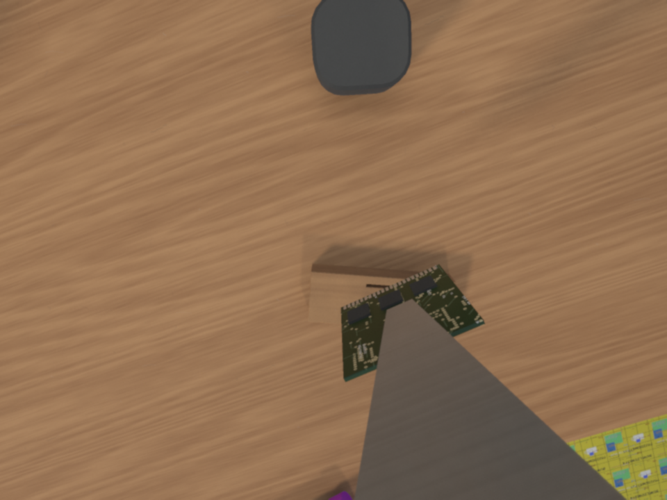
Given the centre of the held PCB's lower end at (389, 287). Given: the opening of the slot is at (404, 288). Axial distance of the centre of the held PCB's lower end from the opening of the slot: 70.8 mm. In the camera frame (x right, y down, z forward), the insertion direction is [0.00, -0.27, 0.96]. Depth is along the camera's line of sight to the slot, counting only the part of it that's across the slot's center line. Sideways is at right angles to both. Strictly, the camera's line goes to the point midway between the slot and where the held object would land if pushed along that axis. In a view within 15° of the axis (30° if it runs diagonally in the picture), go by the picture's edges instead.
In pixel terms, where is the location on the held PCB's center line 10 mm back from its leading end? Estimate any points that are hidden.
(392, 296)
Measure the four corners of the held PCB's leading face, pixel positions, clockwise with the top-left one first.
(341, 306), (438, 264), (439, 267), (343, 309)
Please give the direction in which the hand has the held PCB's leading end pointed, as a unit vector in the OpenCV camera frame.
[0.00, -0.27, 0.96]
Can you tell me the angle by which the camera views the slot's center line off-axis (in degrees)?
22.5
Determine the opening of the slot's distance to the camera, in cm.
26.5 cm
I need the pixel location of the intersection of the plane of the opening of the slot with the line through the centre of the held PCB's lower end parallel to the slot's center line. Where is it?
(374, 245)
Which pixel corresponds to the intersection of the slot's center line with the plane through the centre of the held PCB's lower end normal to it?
(429, 343)
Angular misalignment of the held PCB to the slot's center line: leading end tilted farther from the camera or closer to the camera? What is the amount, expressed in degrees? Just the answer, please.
0.0 degrees
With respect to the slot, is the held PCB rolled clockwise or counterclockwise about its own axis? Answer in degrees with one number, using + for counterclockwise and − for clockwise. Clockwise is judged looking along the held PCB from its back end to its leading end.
29.9
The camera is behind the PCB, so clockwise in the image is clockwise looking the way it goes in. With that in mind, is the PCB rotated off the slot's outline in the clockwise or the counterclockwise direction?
It's rotated off in the counterclockwise direction.
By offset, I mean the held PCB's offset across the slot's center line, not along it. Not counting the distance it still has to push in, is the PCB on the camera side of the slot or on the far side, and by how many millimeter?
On the camera side, 32.2 mm.
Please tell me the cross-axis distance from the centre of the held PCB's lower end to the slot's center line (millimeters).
32.9
